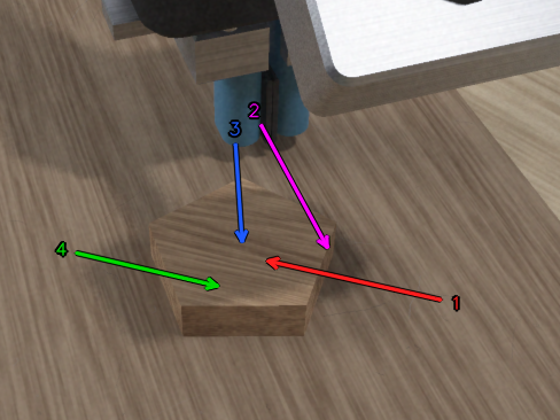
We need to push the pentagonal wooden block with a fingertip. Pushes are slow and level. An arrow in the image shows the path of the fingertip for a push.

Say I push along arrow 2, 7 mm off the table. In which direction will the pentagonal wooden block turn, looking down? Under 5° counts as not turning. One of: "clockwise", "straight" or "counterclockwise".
clockwise
